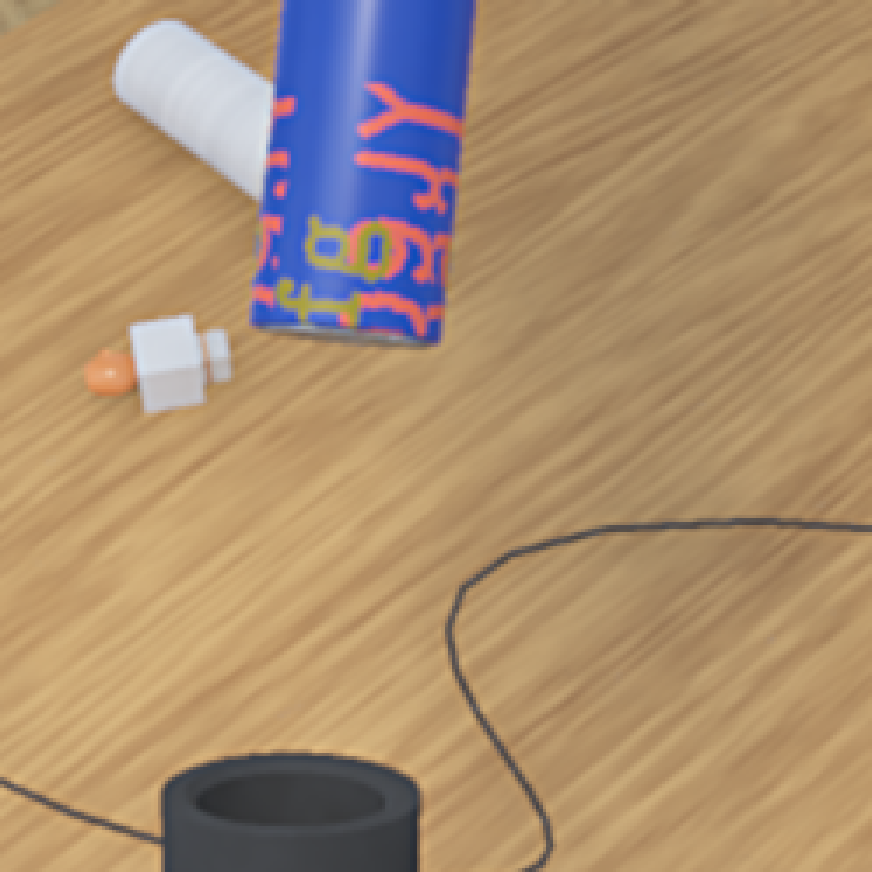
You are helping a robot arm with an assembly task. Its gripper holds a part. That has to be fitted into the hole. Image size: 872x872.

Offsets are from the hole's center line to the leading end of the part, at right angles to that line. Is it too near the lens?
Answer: No
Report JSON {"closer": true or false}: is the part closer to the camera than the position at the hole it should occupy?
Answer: {"closer": false}
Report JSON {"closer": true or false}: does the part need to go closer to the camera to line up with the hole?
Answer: {"closer": true}
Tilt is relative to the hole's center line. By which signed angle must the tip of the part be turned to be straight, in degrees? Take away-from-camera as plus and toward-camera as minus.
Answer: +8°
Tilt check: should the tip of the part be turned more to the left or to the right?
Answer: right
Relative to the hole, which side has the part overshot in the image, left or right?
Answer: Right
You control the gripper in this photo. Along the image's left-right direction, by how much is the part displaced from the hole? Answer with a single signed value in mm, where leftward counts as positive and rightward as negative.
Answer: -3 mm
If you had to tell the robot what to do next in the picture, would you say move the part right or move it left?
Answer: I'd say move it left.
